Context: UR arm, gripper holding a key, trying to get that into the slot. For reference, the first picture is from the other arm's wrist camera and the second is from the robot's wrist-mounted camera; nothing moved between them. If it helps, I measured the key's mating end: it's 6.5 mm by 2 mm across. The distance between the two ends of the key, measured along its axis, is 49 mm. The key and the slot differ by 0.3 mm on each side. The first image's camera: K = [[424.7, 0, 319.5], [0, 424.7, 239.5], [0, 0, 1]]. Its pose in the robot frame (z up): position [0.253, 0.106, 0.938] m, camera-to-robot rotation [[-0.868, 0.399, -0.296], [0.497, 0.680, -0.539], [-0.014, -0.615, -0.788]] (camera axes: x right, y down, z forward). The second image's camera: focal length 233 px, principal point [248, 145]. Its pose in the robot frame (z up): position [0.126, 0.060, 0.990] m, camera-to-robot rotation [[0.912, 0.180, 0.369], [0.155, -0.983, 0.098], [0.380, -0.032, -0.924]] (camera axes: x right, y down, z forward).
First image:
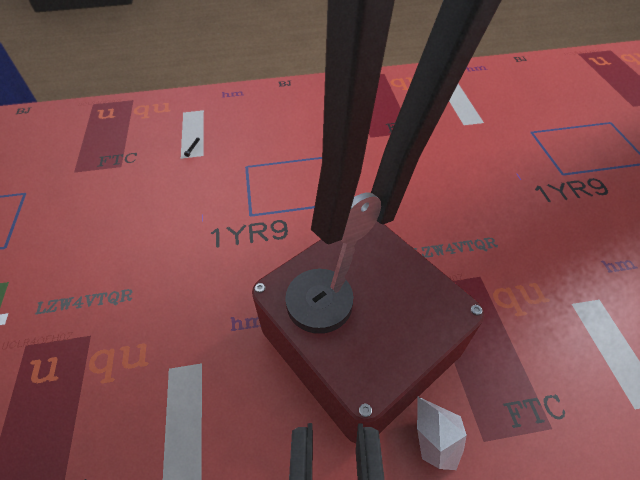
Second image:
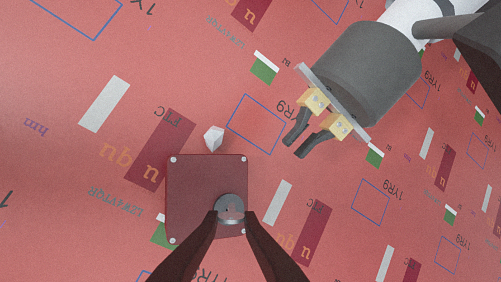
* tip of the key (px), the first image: [335, 290]
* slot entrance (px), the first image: [319, 296]
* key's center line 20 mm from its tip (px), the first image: [346, 255]
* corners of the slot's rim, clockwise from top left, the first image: [311, 299], [323, 290], [327, 294], [315, 302]
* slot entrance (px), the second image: [229, 209]
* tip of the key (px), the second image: [231, 203]
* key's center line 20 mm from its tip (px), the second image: [231, 210]
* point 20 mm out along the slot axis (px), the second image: [236, 214]
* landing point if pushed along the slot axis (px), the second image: [227, 200]
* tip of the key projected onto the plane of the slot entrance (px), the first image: [335, 306]
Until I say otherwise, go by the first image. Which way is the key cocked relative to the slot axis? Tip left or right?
left
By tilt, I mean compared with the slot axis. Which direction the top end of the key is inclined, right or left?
It is inclined to the right.
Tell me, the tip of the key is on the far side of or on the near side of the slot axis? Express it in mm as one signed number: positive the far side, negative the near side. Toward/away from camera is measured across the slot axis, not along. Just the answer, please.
-5.2
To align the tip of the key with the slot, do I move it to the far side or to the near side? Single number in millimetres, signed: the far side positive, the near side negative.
5.2
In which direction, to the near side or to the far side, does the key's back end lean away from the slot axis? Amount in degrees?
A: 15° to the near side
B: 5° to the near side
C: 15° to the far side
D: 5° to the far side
C
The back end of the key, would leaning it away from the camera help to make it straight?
No
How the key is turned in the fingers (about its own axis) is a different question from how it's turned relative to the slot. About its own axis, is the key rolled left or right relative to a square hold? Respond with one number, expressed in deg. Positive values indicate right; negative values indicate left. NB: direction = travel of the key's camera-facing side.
0
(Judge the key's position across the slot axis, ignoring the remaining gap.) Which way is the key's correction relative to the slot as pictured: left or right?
Left
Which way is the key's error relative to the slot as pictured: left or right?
Right
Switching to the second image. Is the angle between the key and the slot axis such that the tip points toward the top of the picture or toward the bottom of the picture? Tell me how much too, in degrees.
up, 3°
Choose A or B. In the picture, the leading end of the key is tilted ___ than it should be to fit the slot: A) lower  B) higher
B
